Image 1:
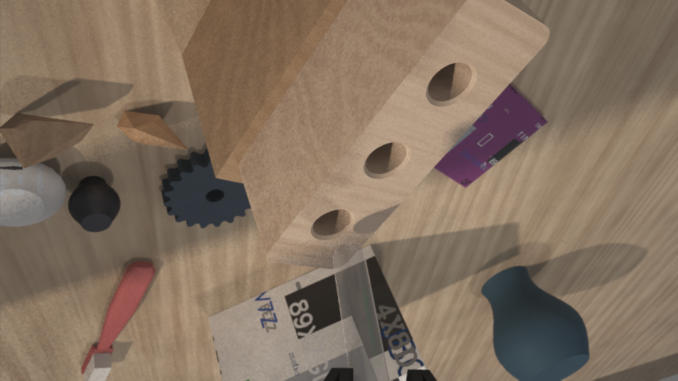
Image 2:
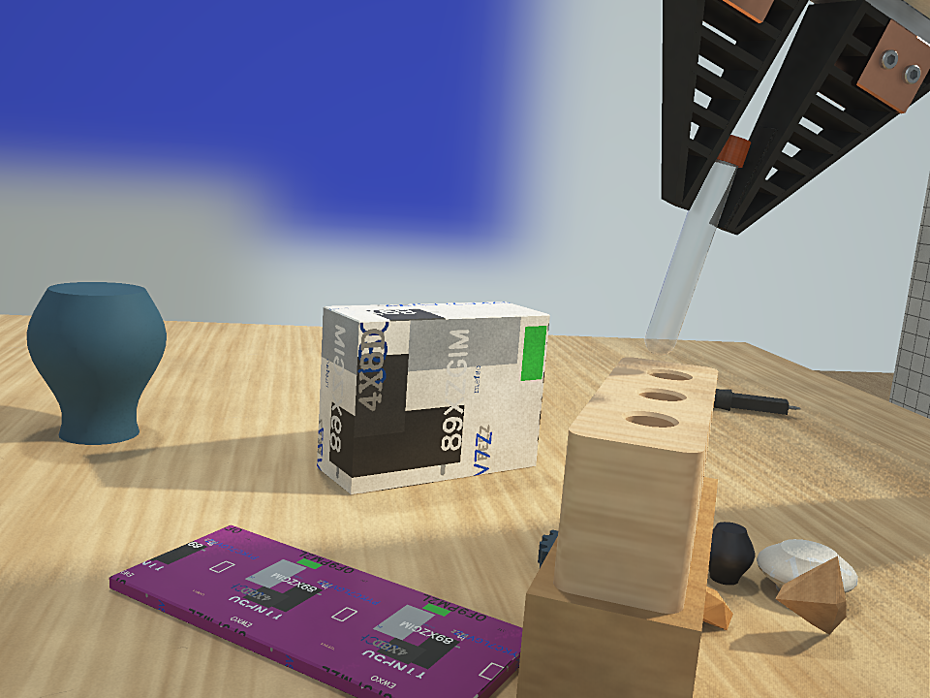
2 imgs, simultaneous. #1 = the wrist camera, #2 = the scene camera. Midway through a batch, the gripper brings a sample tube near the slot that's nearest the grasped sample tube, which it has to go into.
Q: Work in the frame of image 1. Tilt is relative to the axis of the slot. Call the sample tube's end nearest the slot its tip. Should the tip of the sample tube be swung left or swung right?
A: It should be swung left.

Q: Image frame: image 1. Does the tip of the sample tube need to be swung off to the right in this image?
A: No.

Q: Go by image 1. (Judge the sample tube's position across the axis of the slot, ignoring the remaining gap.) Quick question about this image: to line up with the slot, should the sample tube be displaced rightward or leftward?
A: It should be displaced leftward.

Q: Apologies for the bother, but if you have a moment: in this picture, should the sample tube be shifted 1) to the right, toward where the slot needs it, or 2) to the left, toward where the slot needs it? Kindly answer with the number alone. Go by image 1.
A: 2

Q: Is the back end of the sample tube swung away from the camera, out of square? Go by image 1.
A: No

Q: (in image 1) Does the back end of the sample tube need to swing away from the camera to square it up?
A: Yes

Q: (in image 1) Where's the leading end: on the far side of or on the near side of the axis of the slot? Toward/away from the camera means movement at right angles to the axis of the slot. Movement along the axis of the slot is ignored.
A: far side
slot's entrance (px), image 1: (333, 225)
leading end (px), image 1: (346, 247)
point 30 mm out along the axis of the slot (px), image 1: (374, 324)
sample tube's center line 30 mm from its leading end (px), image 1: (364, 349)
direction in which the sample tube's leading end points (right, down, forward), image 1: [-0.13, -0.71, 0.69]
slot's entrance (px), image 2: (669, 374)
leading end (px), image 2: (655, 354)
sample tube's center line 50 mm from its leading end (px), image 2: (718, 172)
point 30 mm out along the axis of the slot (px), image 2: (683, 262)
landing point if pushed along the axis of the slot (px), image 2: (653, 370)
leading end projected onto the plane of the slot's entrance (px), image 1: (341, 233)

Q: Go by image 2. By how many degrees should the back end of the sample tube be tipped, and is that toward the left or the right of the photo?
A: 12°, toward the left.

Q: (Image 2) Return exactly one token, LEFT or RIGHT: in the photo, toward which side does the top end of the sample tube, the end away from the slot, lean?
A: RIGHT

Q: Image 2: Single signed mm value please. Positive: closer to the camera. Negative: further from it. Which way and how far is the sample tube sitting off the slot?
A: -3
